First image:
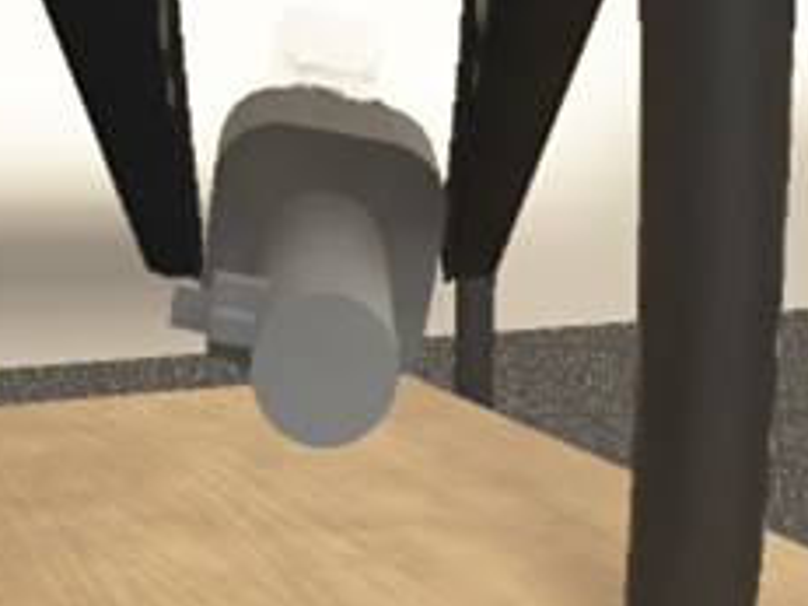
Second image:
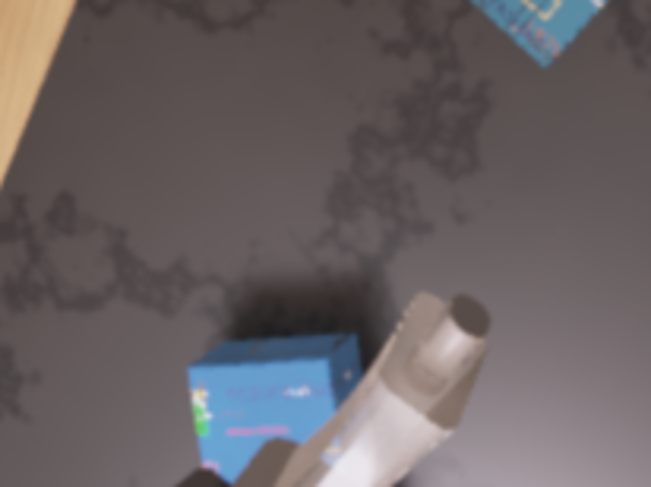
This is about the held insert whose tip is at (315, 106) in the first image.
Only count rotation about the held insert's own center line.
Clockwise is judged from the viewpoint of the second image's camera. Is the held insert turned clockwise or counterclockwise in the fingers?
counterclockwise
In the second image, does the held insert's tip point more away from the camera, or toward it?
toward
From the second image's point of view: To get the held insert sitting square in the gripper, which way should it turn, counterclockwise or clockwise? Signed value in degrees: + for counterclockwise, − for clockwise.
-9
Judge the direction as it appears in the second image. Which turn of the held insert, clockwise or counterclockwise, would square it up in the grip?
clockwise
